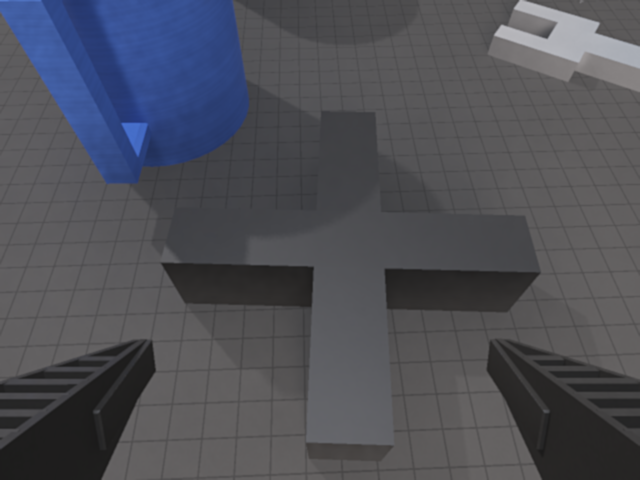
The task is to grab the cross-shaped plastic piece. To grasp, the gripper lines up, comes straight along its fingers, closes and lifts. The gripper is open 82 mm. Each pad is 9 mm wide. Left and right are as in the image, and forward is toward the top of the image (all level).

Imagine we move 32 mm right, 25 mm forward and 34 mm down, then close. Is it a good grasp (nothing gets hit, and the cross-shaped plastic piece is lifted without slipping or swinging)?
Yes

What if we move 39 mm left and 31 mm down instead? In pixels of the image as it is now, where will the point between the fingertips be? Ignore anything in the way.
(192, 388)

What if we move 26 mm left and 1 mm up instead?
(216, 352)

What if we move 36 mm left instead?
(173, 355)

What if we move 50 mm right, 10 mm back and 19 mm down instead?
(505, 415)

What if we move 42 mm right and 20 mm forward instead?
(476, 282)

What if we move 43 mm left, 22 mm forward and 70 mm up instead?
(14, 36)

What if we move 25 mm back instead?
(321, 467)
